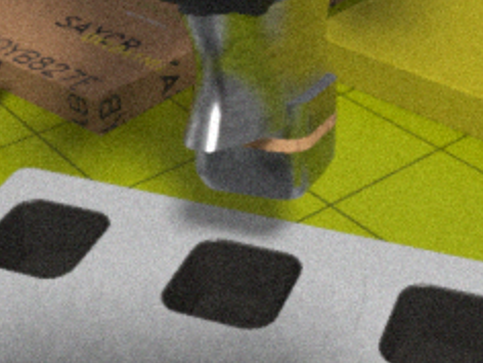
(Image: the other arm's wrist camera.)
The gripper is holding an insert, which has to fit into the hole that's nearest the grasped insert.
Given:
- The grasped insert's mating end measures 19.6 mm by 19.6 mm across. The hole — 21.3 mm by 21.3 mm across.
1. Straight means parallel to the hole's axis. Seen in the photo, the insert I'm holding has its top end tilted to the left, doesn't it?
No

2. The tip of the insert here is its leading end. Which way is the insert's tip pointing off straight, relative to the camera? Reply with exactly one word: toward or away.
toward

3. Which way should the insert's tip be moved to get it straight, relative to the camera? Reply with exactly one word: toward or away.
away

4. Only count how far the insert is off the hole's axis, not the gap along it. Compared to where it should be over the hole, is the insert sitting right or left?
right

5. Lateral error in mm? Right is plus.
6.8 mm

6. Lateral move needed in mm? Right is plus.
-6.8 mm
